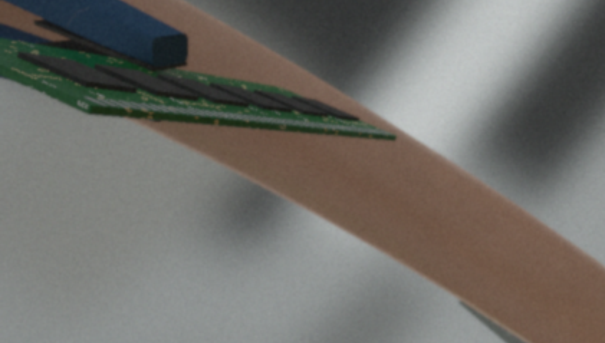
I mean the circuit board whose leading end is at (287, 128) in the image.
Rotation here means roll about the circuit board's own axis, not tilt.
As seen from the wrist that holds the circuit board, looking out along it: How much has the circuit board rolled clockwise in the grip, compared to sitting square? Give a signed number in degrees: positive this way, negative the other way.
-16

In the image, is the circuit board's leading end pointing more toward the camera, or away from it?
toward

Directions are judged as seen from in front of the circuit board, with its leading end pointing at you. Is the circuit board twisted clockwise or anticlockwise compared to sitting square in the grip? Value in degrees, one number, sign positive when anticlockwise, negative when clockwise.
-16

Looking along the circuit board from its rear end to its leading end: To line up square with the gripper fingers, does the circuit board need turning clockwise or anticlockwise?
clockwise

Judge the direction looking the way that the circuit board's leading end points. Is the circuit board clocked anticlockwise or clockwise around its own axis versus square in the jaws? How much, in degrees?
anticlockwise, 16°
